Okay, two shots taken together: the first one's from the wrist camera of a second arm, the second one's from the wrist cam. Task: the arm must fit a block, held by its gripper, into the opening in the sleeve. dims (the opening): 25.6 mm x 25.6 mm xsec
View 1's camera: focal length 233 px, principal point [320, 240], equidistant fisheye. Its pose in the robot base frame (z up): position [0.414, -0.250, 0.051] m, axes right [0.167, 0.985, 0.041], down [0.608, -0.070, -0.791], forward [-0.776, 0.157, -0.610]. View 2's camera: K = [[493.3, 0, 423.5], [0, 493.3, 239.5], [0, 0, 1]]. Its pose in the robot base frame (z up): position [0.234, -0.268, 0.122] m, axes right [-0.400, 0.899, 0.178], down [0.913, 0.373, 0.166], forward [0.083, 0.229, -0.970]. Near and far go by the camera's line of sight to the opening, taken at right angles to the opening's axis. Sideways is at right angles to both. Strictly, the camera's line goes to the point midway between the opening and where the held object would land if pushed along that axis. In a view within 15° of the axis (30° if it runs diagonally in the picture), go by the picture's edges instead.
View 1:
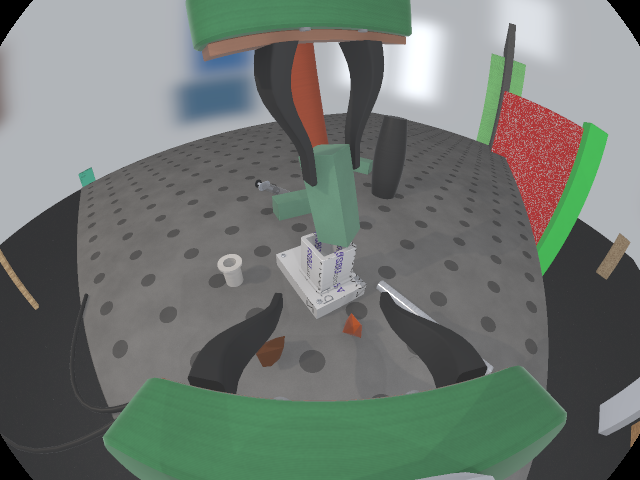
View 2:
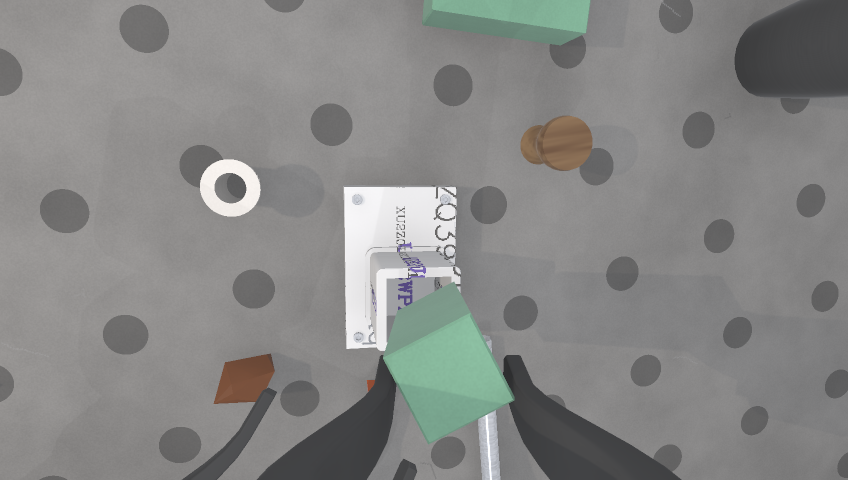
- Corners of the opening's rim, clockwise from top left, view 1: [306, 238], [332, 229], [351, 245], [323, 256]
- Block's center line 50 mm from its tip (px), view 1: [329, 175]
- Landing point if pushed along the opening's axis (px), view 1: [339, 241]
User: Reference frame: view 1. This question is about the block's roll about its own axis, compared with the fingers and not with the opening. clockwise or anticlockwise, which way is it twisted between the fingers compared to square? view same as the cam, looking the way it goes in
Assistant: anticlockwise
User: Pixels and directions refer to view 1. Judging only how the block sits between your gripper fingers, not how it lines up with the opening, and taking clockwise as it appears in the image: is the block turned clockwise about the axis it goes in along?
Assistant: No
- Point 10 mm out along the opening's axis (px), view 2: [423, 317]
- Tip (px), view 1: [339, 235]
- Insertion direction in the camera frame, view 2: [-0.18, -0.17, 0.97]
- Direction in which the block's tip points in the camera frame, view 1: [0.18, 0.79, 0.59]
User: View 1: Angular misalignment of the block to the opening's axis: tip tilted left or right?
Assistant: Right
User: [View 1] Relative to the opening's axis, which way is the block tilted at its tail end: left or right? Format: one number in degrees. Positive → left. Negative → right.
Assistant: 13
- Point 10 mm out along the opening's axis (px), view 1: [329, 231]
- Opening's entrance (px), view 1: [328, 241]
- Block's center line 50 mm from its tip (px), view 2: [446, 359]
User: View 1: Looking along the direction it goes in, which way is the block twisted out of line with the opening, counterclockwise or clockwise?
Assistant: It's twisted 27° counterclockwise out of line.
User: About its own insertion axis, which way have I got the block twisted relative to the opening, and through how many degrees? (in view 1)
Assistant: Counterclockwise, through 27 degrees.
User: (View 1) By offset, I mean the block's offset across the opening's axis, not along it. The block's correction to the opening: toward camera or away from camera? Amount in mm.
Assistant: Toward camera, 1 mm.
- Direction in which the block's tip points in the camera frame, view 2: [0.00, -0.03, 1.00]
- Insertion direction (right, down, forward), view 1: [-0.04, 0.79, 0.61]
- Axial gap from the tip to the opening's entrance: 6 mm
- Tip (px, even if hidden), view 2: [440, 323]
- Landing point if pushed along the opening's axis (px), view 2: [437, 318]
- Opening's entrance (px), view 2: [419, 309]
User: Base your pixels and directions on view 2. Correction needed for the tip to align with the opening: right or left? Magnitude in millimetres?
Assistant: Left, 4 mm
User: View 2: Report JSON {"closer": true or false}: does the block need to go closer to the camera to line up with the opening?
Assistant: {"closer": true}
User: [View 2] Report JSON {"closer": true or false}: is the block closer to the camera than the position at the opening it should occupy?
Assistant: {"closer": false}
